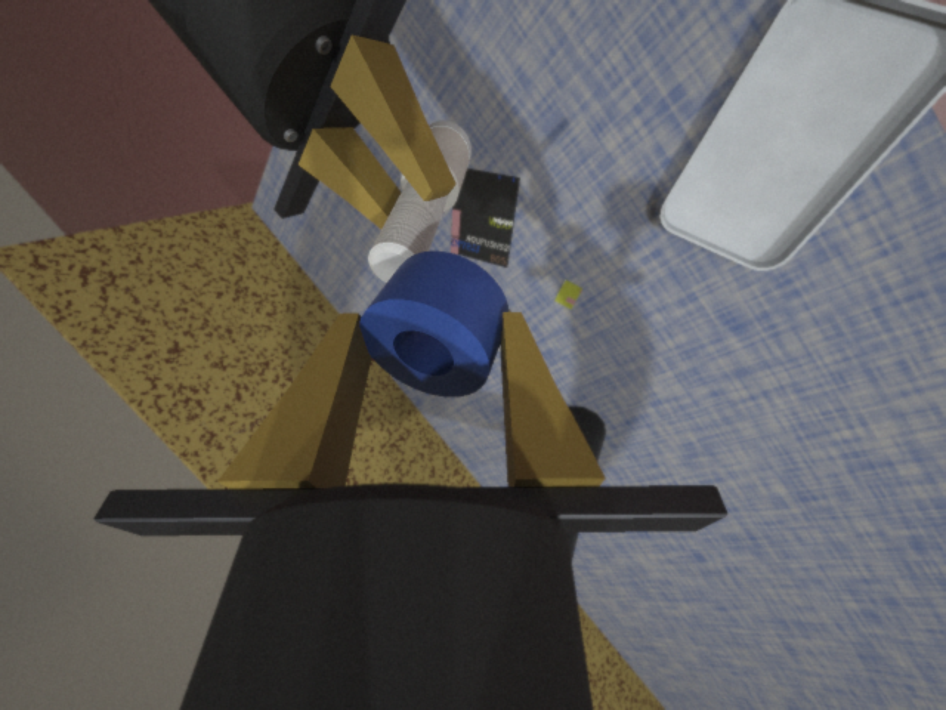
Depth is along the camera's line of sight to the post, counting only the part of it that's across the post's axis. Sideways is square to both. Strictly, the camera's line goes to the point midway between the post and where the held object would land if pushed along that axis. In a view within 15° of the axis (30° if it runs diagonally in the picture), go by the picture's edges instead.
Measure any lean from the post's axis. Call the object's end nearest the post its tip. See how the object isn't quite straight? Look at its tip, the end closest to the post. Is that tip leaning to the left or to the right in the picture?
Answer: Right
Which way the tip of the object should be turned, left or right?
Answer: It should be turned to the left.
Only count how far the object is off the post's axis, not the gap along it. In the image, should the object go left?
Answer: Yes
